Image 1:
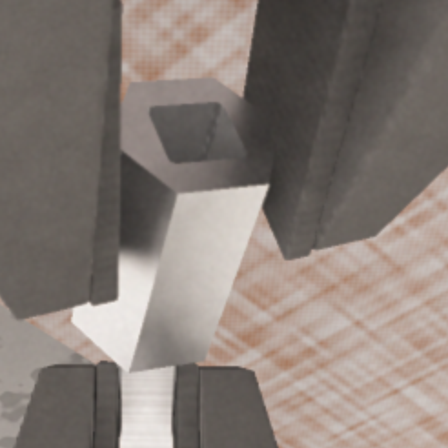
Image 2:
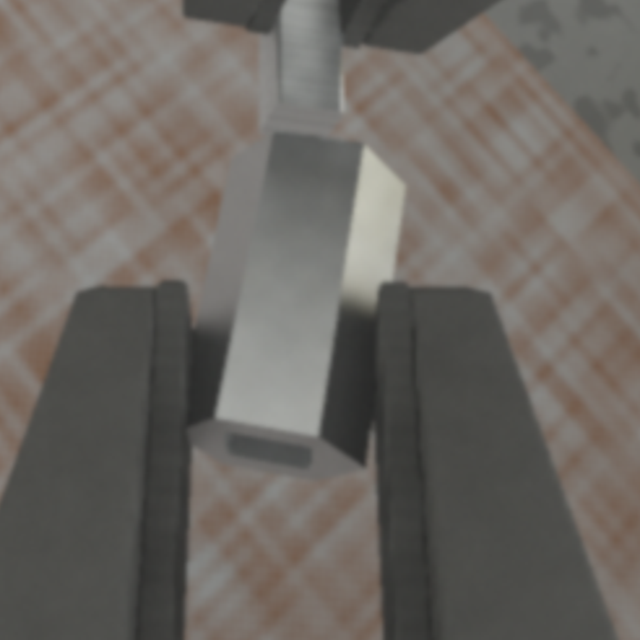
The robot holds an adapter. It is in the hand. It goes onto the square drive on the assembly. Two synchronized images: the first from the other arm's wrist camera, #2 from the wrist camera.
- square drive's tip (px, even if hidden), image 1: (148, 313)
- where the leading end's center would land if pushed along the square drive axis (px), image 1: (145, 348)
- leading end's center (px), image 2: (318, 168)
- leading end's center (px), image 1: (146, 312)
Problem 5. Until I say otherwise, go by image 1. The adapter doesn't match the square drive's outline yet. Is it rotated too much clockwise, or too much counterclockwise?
It's rotated too much counterclockwise.
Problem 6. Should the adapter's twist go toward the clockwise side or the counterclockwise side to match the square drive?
clockwise
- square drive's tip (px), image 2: (300, 123)
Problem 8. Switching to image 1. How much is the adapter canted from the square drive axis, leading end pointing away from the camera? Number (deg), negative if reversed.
-3.8
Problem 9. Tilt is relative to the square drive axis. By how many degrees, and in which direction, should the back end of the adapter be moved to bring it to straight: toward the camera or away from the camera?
3.8°, toward the camera
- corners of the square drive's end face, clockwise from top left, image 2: (277, 102), (345, 112), (323, 143), (257, 134)
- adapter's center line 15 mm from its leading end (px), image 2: (288, 337)
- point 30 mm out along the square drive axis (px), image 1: (150, 109)
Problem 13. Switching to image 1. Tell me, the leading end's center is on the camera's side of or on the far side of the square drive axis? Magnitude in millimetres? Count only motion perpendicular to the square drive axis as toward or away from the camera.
4.3 mm to the camera's side
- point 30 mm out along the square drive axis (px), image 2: (304, 462)
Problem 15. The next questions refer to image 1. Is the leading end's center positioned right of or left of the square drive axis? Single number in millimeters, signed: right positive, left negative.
-0.2
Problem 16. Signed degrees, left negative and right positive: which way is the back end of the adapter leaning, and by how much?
+9.4°
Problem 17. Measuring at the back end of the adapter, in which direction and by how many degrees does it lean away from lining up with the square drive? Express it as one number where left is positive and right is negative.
-9.4°
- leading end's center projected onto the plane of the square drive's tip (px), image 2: (317, 101)
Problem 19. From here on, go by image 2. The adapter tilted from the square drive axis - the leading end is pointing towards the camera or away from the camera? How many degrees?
0.7° towards
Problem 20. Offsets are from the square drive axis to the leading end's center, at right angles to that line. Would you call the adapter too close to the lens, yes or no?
Yes
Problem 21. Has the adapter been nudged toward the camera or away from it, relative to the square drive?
Toward it
